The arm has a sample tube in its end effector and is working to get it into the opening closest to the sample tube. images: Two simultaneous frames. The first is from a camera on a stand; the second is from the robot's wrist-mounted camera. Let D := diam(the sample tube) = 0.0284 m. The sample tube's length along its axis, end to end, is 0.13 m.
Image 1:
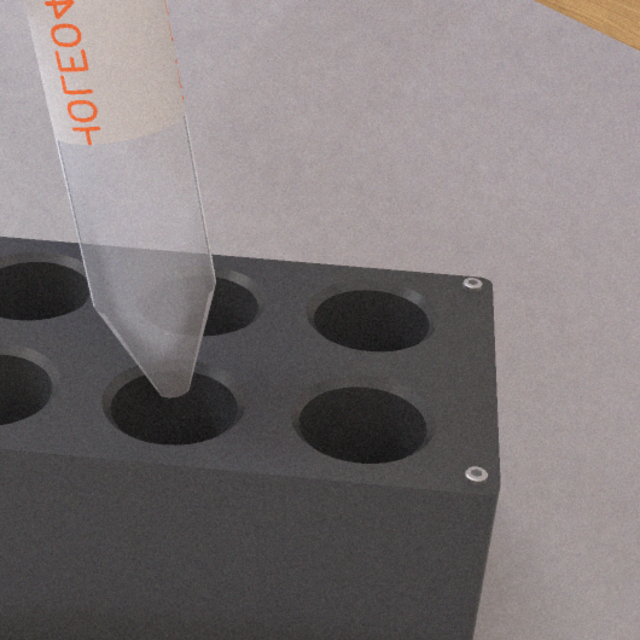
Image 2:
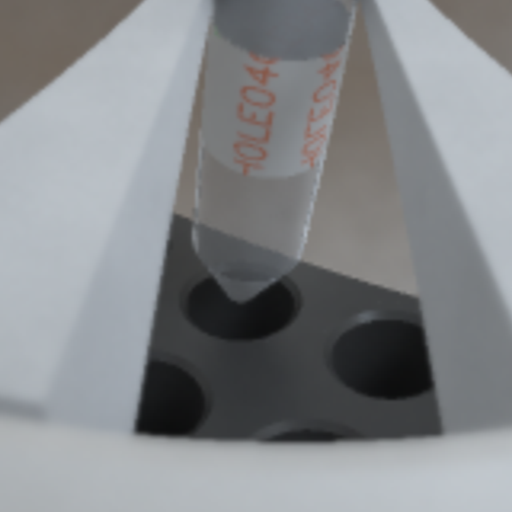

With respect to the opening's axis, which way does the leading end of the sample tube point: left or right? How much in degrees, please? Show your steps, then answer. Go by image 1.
Leading end at [174, 390]
50 mm back along its center line: [133, 188]
If it were straight, that would be at [173, 201]
The difference has a component of 40.2 px left
At about 4.64 px/mm, that's 40.2 / 4.64 = 8.7 mm
Its back end leans asin(8.7 / 50) = 10° that way, so its leading end points right
Final answer: 10° right

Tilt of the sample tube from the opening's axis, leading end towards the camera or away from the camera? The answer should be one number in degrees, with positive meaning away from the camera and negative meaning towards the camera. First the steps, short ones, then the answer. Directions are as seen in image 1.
If it were straight, the sample tube would be seen about 54° from end-on
It's seen about 64° from end-on
Its back end leans 64 - 54 = 10° away from the camera, so its leading end points towards the camera
Final answer: -10
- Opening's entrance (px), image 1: [174, 400]
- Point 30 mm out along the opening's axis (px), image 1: [173, 292]
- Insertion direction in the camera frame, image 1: [-0.03, 0.79, 0.61]
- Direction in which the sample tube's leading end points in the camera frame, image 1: [0.15, 0.87, 0.48]
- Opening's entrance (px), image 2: [240, 299]
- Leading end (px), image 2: [239, 292]
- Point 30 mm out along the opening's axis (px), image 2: [238, 219]
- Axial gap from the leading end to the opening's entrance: 2.9 mm
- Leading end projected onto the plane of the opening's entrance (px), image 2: [240, 299]
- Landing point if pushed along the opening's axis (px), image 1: [174, 400]

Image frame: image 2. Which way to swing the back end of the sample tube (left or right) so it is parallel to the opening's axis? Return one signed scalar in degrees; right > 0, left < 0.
-5

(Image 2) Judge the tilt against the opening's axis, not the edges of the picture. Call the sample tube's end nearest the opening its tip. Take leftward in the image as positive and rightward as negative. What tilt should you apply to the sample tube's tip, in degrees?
-5°

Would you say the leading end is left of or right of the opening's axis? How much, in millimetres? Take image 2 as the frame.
0.1 mm left
